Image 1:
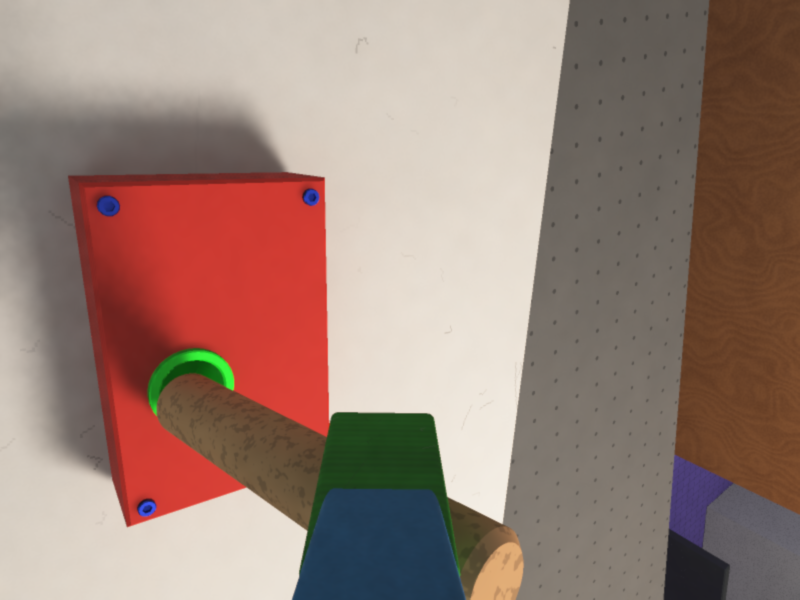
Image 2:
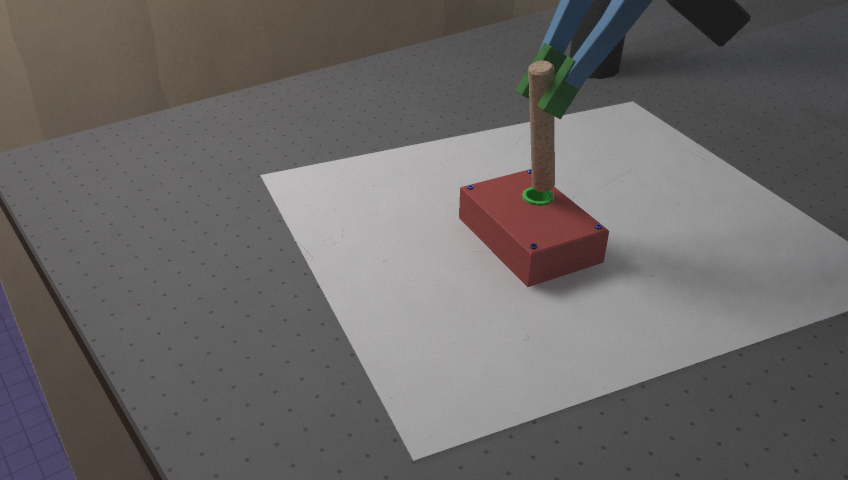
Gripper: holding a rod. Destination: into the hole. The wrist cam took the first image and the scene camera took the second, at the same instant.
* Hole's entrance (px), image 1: (193,390)
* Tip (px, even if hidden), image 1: (185,402)
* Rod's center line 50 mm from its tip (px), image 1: (292,466)
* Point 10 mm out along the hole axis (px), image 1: (203,403)
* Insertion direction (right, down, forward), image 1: [-0.56, -0.24, 0.79]
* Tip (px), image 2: (543,186)
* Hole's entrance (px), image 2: (538,194)
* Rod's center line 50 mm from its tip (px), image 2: (542,130)
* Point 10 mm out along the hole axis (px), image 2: (539,182)
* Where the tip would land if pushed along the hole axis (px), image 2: (542,193)
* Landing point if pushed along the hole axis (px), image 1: (179,393)
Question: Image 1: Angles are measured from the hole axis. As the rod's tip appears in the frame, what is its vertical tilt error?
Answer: Tip tilted down
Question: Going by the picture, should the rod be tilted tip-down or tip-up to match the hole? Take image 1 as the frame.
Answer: tip-up
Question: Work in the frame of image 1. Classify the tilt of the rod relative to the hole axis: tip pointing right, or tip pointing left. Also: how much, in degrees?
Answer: Left, 10.8°
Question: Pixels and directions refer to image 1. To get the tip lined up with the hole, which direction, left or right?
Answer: Right
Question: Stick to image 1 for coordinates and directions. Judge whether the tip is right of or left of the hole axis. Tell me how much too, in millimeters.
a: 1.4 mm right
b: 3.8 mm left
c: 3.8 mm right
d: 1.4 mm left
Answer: b
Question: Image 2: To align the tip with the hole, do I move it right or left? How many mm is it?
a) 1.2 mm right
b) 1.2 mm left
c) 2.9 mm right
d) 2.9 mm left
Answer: d
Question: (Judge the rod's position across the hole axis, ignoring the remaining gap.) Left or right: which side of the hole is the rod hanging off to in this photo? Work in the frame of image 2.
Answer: right
